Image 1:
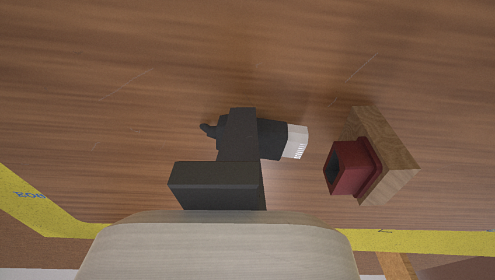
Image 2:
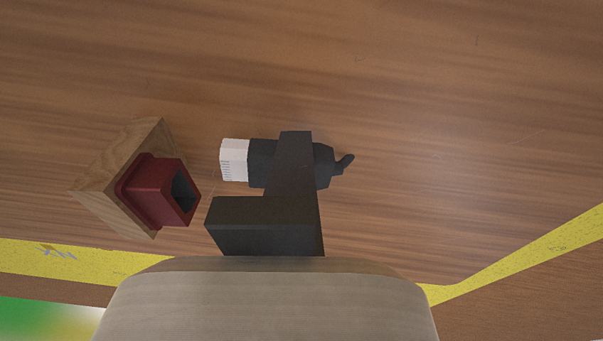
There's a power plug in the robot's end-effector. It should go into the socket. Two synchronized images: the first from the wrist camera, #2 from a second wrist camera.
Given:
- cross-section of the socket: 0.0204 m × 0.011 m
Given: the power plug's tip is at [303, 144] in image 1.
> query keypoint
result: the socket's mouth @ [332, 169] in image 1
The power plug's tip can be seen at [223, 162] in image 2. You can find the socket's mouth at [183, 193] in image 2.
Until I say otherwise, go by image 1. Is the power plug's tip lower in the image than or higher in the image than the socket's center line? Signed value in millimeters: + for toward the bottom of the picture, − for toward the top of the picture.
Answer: -14
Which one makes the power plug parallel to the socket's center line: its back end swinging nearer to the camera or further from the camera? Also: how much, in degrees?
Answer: 3.8° further
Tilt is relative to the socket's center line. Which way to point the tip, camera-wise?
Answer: Toward the camera.
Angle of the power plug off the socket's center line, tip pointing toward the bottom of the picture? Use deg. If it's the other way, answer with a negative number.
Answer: 9.9
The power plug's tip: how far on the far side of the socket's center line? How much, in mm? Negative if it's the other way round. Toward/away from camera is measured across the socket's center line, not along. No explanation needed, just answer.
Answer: 11
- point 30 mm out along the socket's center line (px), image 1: [275, 171]
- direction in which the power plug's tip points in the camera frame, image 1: [0.99, 0.14, 0.04]
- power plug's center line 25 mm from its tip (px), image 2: [277, 165]
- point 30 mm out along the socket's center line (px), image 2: [254, 196]
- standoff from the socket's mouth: 12 mm
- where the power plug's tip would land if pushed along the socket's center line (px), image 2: [198, 161]
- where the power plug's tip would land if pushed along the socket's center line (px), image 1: [322, 144]
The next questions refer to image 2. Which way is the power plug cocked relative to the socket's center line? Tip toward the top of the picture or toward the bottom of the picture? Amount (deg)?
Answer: 1.4° up
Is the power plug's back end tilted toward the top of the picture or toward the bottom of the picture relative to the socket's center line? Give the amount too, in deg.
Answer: 1.4° down
